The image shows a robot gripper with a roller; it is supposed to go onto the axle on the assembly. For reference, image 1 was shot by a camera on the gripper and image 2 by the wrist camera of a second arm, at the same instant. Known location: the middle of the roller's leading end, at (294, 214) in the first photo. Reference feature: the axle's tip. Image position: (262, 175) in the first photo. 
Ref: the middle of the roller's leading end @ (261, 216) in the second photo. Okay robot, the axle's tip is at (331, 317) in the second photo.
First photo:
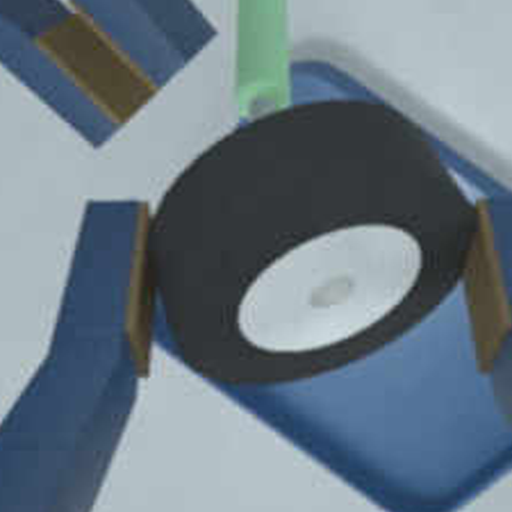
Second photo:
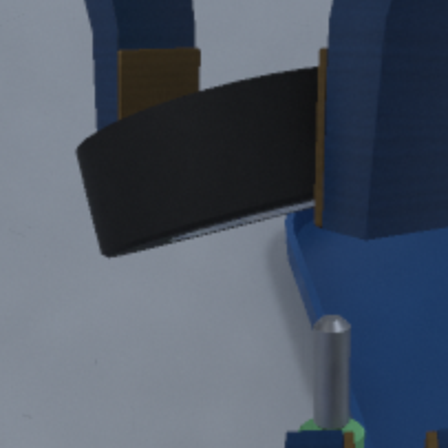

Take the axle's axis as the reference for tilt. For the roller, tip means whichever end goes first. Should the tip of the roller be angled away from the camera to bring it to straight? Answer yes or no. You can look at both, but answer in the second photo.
yes

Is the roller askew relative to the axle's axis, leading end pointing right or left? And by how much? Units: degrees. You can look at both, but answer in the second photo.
right, 13°

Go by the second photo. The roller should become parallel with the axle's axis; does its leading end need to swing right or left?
left

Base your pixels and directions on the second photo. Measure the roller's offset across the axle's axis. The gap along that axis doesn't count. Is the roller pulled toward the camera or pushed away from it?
pulled

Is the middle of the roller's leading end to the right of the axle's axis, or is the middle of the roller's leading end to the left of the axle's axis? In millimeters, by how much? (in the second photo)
left, 11.8 mm
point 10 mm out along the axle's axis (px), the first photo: (263, 214)
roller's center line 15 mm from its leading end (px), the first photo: (325, 279)
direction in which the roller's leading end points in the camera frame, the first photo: [-0.34, -0.71, 0.62]
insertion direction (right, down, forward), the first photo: [-0.02, -0.78, 0.63]
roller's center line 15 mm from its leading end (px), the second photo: (239, 128)
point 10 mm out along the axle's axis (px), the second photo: (332, 261)
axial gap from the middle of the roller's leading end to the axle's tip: 18.4 mm
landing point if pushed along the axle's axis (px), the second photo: (263, 323)
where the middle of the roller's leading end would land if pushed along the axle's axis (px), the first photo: (291, 139)

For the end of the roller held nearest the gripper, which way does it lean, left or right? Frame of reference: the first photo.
right

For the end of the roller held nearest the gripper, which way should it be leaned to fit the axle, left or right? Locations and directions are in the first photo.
left

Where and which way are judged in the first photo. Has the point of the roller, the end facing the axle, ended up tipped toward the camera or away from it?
Away from it

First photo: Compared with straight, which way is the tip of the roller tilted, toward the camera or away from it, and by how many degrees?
Away from the camera, 2°
